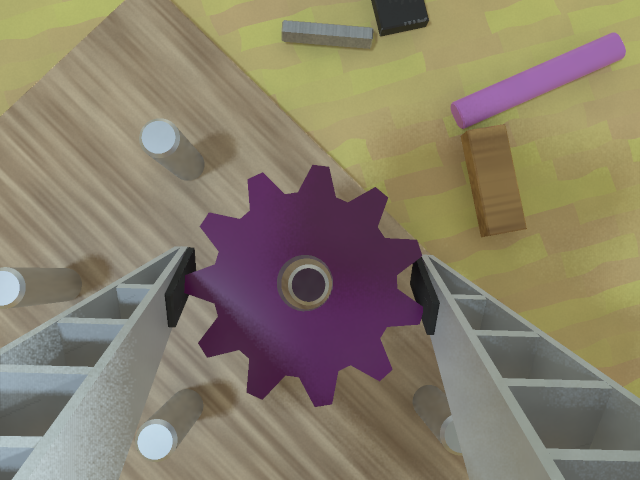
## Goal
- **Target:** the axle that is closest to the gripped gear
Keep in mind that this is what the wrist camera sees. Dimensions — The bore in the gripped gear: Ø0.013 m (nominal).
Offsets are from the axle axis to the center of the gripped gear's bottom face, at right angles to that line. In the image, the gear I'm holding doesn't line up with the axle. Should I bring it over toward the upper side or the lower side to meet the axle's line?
lower
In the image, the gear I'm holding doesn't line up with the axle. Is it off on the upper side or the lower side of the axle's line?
upper
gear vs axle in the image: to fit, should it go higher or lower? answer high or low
low
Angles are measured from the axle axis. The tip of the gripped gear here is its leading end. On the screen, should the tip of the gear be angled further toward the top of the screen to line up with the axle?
Yes
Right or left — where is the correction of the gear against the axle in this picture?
Right
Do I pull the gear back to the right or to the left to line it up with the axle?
right
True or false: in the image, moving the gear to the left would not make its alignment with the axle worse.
False
